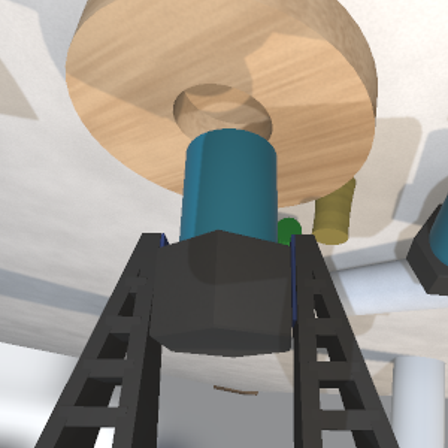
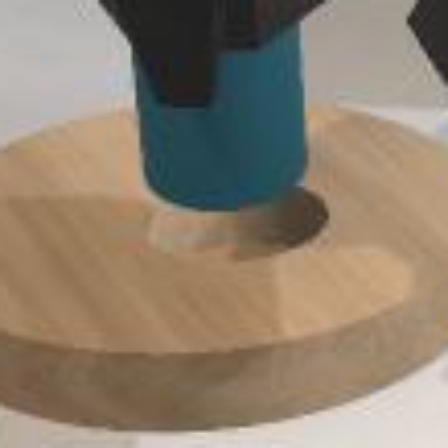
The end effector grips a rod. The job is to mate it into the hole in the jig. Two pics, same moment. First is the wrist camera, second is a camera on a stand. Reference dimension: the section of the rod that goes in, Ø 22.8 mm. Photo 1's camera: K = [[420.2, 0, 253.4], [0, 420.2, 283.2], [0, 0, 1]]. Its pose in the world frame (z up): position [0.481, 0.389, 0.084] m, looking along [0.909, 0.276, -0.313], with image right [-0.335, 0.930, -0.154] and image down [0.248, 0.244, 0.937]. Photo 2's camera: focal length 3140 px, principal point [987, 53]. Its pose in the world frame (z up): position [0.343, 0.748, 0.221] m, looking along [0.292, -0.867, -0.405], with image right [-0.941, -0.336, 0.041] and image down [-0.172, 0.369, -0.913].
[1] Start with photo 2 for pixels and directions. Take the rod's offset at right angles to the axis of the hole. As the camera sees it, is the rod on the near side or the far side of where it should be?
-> the near side

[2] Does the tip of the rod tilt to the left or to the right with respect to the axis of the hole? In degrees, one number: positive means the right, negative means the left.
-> 1

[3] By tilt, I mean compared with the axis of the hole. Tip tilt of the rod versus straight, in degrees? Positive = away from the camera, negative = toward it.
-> +8°

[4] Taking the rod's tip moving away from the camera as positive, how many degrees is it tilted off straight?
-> 8°

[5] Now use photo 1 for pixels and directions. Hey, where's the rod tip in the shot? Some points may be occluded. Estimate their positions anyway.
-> [231, 159]

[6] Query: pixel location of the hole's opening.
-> [222, 122]

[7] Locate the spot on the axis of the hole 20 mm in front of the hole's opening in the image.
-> [208, 189]

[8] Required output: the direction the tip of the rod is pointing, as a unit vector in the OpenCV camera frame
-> [0.01, -0.94, 0.34]

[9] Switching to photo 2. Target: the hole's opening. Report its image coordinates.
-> [236, 219]

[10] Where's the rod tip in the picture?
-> [225, 165]

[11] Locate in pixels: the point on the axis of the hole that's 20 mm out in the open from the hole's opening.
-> [228, 91]

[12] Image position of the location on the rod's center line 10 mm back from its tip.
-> [221, 105]

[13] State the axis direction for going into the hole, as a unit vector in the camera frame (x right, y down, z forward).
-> [-0.04, 0.91, 0.40]

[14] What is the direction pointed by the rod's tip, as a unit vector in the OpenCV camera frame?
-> [-0.06, 0.85, 0.53]

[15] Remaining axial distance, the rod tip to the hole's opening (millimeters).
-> 10.6 mm

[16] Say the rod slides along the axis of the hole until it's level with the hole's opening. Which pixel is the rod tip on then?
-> [230, 232]

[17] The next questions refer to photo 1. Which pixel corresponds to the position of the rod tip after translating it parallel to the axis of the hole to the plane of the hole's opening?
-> [238, 124]
